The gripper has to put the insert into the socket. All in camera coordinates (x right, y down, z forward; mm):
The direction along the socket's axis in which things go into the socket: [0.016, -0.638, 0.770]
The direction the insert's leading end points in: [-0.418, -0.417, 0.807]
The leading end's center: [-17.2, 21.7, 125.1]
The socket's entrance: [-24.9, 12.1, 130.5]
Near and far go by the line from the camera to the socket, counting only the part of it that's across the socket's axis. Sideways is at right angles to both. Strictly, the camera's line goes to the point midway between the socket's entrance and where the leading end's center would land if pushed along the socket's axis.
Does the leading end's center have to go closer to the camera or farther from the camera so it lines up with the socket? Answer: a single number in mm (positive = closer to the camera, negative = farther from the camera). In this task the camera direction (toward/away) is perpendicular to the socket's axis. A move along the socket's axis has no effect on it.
2
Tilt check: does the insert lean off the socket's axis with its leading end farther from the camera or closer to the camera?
Farther
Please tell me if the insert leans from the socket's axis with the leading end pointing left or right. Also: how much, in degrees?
22° left
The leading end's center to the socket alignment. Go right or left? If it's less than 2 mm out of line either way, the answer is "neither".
Left
